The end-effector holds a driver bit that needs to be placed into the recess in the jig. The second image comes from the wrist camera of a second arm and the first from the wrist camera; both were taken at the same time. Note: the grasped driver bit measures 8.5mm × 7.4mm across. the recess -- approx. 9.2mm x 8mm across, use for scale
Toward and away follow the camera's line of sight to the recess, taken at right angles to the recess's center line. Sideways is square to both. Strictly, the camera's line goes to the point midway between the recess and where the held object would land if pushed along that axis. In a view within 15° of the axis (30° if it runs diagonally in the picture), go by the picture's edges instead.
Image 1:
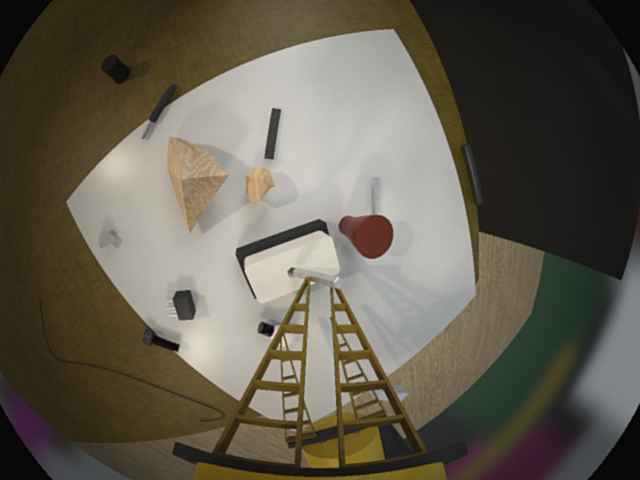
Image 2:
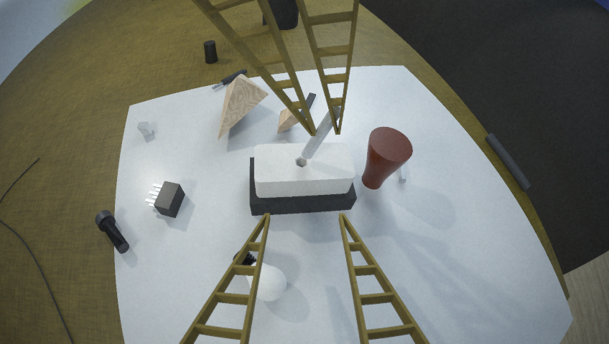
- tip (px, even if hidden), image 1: [297, 272]
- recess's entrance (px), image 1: [292, 272]
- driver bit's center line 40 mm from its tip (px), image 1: [329, 280]
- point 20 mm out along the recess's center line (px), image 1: [298, 282]
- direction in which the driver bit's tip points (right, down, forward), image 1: [-0.61, -0.02, 0.79]
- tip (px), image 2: [305, 155]
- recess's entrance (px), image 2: [301, 161]
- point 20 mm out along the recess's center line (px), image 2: [304, 144]
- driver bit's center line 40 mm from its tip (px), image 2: [332, 115]
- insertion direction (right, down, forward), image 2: [-0.10, 0.58, 0.81]
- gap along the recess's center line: 5.5 mm
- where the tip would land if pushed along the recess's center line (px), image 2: [305, 160]
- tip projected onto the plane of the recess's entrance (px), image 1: [295, 270]
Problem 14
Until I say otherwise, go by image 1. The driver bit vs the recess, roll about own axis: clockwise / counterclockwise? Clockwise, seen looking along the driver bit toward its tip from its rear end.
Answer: clockwise
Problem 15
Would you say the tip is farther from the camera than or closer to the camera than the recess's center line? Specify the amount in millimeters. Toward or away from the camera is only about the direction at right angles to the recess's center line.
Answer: closer, 0.8 mm
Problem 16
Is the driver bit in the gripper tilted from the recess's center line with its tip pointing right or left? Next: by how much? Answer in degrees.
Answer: left, 22 degrees
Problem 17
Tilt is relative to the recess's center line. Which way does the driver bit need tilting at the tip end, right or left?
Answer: Right
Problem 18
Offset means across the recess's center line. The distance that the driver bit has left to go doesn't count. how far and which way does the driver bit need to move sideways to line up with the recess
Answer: 3.0 mm left
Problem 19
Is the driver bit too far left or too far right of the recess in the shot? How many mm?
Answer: Right, 3.0 mm
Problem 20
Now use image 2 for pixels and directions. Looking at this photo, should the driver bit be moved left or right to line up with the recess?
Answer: It should be moved left.
